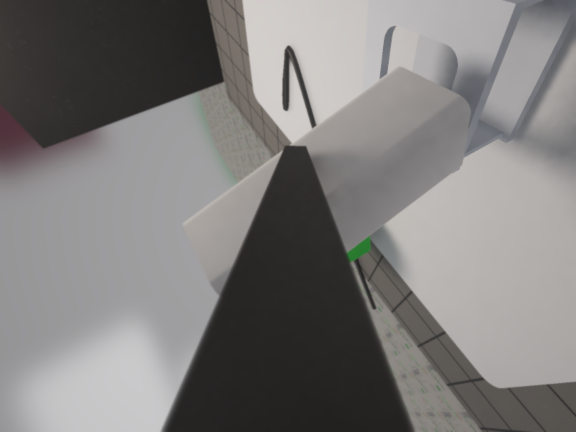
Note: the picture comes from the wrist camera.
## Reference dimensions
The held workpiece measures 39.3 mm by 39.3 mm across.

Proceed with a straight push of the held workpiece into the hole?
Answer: No. Swing the held workpiece's back end 11 degrees toward the top of the picture and 11 degrees to the near side, pivoting on its tip. Shift the held workpiece 17.6 mm toward the top of the picture and 20.1 mm to the far side. Then push it straight in.
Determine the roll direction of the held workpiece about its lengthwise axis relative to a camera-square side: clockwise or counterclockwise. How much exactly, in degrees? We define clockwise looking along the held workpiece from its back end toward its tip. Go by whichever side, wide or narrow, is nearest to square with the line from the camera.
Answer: 36 degrees counterclockwise
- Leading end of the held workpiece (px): (428, 118)
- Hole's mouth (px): (411, 83)
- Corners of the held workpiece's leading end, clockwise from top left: (392, 62), (472, 101), (461, 171), (398, 130)
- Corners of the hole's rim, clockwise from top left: (385, 21), (463, 50), (435, 143), (376, 105)
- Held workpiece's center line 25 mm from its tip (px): (381, 153)
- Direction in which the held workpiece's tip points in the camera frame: [0.80, -0.60, 0.04]
